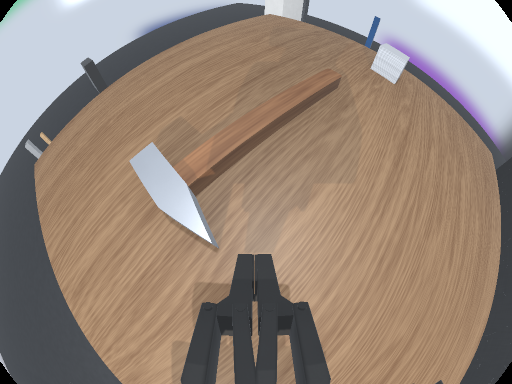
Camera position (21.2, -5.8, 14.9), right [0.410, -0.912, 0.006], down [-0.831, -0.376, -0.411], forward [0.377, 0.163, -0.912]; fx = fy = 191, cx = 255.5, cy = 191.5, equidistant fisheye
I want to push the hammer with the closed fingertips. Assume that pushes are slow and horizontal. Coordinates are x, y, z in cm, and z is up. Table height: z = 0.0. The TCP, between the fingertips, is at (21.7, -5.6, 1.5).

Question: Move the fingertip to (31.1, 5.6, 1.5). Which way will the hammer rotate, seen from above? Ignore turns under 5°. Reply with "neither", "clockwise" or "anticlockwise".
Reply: anticlockwise

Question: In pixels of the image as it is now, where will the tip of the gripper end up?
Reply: (192, 122)

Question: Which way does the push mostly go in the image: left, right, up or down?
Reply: up
